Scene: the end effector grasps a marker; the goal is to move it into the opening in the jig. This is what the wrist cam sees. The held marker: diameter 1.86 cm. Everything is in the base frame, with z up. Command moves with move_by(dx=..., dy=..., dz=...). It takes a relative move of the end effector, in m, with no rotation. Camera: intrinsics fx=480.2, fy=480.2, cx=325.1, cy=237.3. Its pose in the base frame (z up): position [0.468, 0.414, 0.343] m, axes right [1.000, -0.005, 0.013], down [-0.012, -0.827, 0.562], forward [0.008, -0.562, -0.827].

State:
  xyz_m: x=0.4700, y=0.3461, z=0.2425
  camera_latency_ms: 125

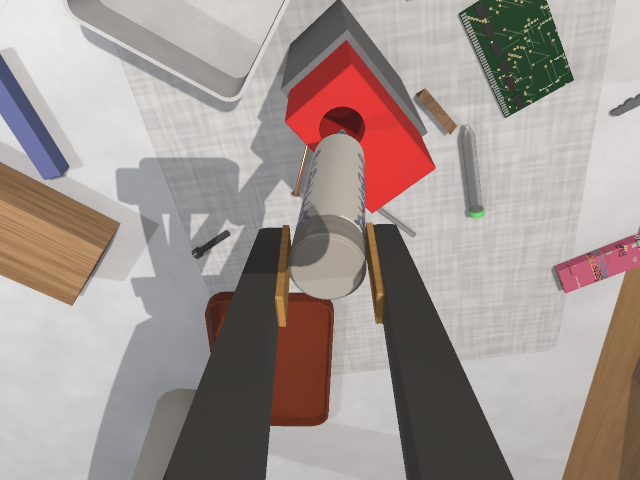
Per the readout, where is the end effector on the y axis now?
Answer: 0.3461 m
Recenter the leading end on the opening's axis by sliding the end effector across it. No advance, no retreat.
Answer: move_by(dx=0.0000, dy=0.0009, dz=0.0000)
